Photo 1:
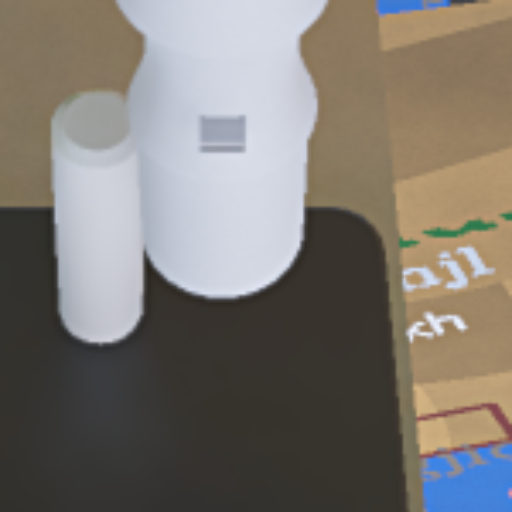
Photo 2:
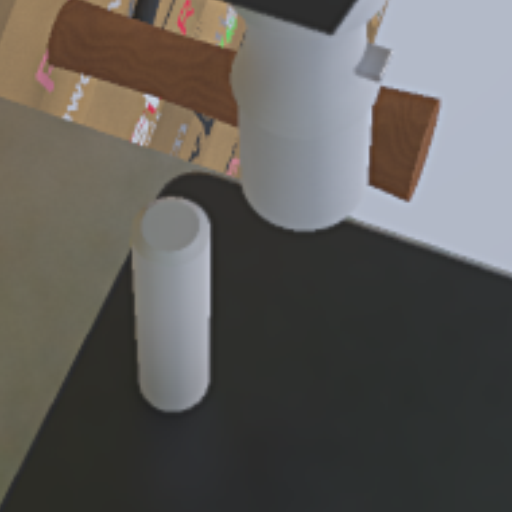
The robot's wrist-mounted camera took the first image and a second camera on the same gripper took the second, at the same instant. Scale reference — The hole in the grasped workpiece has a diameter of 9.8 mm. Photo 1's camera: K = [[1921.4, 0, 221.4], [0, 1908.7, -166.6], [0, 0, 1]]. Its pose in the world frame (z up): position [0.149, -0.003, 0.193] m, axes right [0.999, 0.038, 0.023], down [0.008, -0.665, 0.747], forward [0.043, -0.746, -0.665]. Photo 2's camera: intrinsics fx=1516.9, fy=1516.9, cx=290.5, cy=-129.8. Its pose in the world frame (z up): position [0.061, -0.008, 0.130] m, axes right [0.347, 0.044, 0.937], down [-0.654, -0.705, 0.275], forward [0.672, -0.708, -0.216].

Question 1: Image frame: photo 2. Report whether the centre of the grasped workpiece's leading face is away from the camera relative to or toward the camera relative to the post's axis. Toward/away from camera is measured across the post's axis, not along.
away

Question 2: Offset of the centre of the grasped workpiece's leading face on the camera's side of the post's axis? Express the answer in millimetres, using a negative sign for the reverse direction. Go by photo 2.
-6.9

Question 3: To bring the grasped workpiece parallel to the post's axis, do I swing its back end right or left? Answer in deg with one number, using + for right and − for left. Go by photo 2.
2

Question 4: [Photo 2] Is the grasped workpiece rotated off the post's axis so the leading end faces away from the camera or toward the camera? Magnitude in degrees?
away, 1 degree

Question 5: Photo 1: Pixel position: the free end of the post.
[97, 121]

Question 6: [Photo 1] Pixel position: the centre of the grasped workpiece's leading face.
[222, 227]

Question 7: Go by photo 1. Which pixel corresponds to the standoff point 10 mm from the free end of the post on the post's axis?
[96, 61]

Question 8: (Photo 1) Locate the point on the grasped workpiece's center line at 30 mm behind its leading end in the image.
[222, 28]

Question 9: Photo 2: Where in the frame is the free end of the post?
[170, 225]

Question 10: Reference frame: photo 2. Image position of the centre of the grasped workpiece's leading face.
[304, 175]

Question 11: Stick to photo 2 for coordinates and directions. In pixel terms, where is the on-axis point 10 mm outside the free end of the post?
[169, 176]

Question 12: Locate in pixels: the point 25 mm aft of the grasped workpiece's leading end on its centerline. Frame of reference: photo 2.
[305, 46]

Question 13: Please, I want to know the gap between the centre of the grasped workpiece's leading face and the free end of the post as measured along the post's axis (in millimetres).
0.5 mm

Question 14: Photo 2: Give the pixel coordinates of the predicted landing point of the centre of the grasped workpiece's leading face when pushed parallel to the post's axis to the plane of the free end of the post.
[304, 178]

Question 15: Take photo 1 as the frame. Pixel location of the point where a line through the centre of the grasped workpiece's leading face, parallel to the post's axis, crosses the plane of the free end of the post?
[221, 230]
